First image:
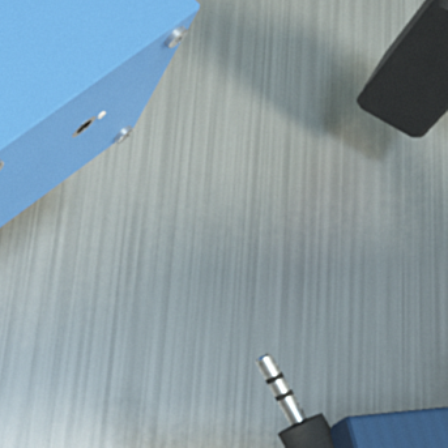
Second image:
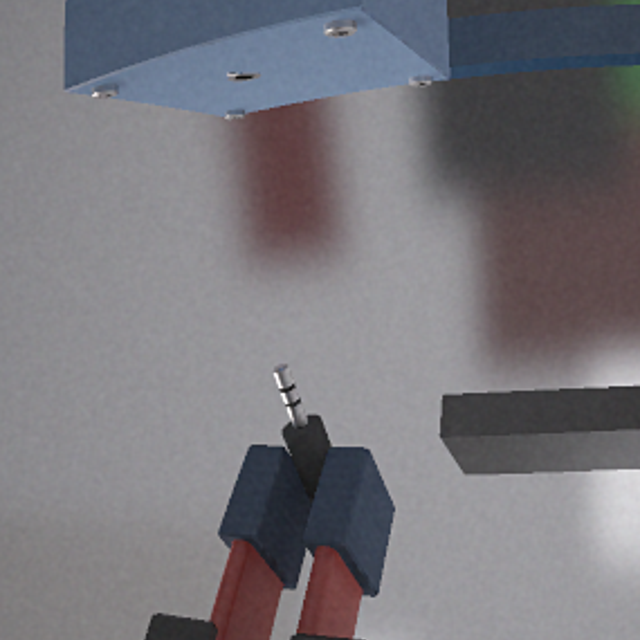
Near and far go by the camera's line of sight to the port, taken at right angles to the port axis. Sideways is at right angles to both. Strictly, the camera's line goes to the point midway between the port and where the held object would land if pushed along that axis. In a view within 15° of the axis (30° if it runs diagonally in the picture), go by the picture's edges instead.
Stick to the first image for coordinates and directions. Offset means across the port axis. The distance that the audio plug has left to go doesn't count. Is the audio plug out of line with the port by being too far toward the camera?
Yes
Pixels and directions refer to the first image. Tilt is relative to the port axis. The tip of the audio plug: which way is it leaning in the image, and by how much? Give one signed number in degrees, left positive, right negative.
-13°
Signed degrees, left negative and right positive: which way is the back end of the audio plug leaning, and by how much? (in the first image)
-13°
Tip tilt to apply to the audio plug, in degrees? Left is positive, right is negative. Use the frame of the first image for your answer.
+13°
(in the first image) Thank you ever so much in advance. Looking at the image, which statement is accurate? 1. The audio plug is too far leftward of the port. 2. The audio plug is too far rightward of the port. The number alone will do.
1
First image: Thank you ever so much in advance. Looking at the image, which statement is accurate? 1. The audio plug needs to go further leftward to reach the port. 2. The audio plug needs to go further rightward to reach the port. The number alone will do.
2
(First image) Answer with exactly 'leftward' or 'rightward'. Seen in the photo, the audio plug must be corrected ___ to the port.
rightward
